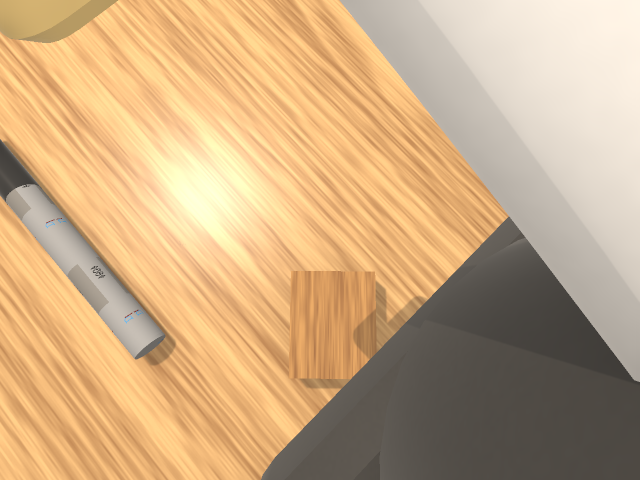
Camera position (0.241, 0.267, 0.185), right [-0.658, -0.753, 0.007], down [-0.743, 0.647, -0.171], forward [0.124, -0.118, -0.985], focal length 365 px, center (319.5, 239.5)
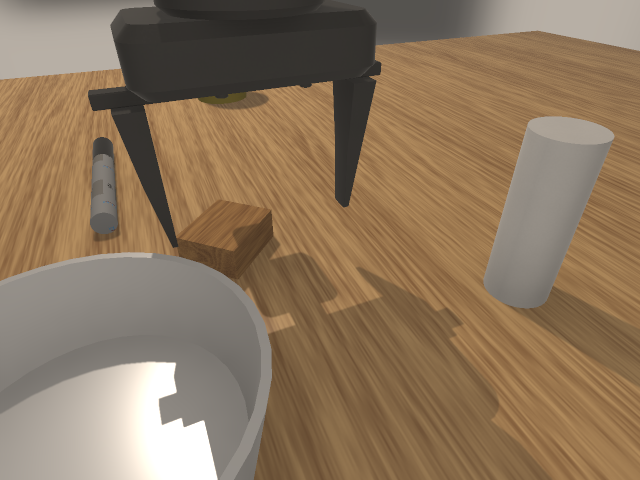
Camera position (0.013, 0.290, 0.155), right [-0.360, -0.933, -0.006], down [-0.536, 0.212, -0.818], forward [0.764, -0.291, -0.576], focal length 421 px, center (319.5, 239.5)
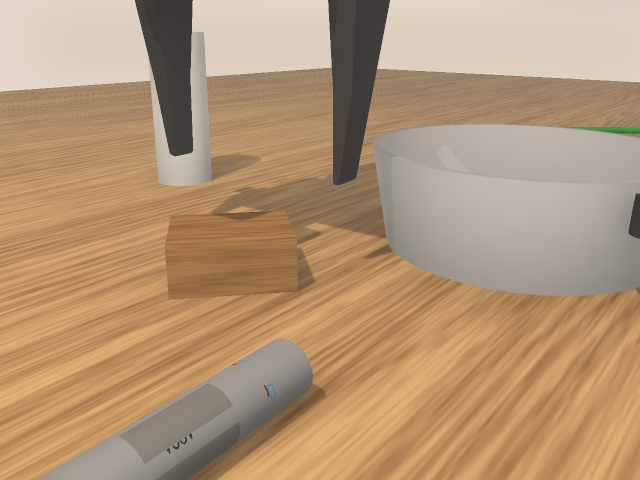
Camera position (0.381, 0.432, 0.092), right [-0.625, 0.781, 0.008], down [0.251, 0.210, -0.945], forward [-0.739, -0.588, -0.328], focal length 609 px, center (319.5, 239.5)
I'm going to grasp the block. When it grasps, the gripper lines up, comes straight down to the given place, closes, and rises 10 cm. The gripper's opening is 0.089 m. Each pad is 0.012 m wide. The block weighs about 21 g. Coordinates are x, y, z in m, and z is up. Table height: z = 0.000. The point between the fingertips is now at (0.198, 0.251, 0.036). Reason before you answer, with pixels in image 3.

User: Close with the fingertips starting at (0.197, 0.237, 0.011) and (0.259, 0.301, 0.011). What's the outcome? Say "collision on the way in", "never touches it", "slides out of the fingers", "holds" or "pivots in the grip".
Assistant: Open fingertips: (236, 215) and (235, 296)
Their height above the table: 0.011 m
Way in: clear.
The fingers overlap it by 0.009 m from their tips.
Width at the pads: 0.038 m
Once gripped, the pads press on it head-on.
Weight: about 21 g
Center of mass: (231, 251), 0.002 m horizontally from the middle of where it's gripped
The pads can hold that.
Answer: holds
